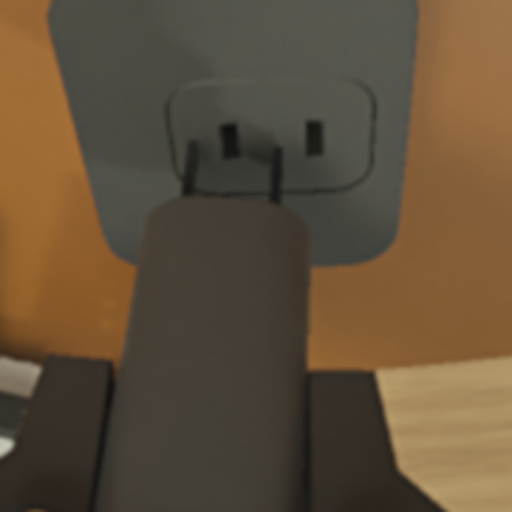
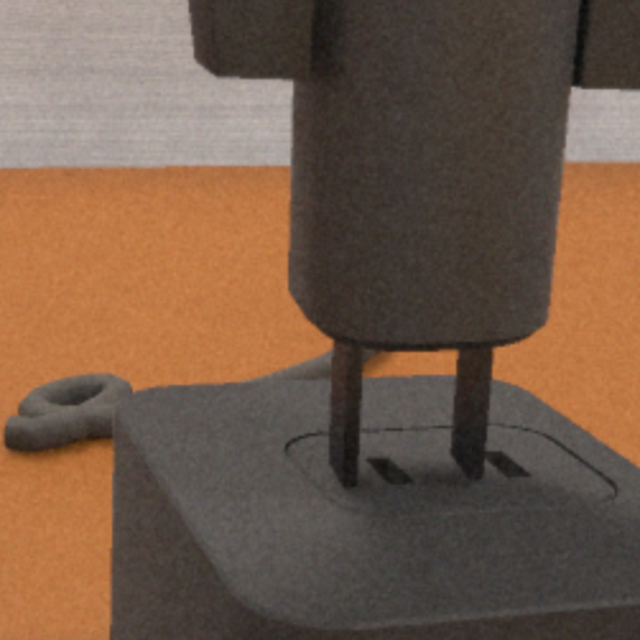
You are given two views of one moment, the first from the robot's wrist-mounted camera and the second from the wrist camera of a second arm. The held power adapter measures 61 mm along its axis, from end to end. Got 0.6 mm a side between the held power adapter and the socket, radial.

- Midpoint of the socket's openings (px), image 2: (447,467)
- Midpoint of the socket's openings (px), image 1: (272,140)
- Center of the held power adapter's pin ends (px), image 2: (404,473)
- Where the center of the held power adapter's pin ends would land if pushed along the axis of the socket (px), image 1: (235,152)
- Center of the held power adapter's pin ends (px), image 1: (235,155)
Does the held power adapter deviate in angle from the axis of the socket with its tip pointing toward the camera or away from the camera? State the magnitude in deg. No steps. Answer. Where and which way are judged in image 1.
Toward, 3 degrees
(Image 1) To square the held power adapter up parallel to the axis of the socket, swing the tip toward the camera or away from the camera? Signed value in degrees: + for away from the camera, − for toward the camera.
+3
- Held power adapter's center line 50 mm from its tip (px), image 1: (203,471)
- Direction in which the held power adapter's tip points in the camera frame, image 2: [-0.02, 0.91, 0.41]
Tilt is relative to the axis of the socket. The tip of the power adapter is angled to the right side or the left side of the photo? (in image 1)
It is angled to the right side.
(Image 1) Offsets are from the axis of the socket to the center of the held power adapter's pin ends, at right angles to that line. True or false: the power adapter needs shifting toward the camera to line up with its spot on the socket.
True
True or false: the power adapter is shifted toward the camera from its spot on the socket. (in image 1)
False
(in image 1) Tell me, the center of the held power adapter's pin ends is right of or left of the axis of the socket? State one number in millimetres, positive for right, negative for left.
-5.5
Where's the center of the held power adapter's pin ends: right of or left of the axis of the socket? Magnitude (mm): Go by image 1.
Left, 5.5 mm
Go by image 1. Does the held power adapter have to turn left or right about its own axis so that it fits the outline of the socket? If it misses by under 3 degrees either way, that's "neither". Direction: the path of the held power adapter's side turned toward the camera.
Left
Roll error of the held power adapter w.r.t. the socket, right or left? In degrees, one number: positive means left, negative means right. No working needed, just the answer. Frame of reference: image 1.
-6
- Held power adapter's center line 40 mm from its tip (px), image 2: (429,60)
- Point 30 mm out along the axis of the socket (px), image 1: (272,308)
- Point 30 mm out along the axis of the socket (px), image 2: (476,171)
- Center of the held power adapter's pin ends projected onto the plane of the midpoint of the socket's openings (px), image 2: (404,478)
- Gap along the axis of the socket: 0.6 mm
